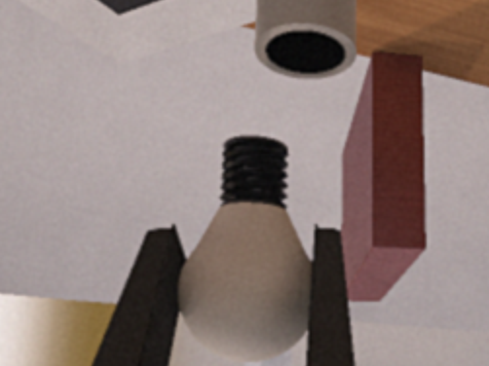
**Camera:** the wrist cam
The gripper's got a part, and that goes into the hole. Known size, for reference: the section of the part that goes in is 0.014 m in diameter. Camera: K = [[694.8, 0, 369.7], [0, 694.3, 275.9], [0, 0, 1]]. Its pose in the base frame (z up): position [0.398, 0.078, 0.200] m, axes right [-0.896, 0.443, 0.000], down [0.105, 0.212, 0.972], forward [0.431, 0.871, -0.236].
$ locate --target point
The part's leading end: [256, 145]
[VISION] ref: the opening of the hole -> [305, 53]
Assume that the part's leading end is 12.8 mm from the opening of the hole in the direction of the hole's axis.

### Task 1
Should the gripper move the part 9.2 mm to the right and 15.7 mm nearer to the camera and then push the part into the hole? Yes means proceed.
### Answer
No. Tilt the part's rear end 5.2° nearer to the camera, pivoting on its leading end. Then make that move, and guide it straight in.

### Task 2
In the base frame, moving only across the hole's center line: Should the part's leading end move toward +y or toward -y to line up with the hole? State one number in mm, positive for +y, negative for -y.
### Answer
-7.7

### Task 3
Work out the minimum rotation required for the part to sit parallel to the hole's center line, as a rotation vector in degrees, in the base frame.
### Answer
[4, -3, 0]

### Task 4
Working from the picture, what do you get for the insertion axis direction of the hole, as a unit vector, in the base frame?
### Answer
[0.00, 0.00, -1.00]

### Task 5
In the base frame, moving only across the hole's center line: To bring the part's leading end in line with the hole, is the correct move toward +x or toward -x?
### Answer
-x

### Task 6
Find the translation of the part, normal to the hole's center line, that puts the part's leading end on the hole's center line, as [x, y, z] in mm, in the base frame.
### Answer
[-16.4, -7.7, 0.0]

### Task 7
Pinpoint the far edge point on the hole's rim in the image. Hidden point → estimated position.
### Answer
[303, 73]

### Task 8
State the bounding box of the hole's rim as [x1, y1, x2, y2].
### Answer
[265, 29, 345, 74]

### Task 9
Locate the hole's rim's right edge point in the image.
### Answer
[345, 56]

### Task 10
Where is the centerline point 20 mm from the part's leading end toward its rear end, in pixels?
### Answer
[252, 240]

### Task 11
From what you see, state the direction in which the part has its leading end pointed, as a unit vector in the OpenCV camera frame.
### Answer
[0.02, -0.99, 0.15]

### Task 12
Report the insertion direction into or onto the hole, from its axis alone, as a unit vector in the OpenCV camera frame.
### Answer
[0.00, -0.97, 0.24]

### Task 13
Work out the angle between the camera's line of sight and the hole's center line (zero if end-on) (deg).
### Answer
58.7°

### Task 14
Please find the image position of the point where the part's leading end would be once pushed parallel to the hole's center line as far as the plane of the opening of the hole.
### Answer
[258, 89]
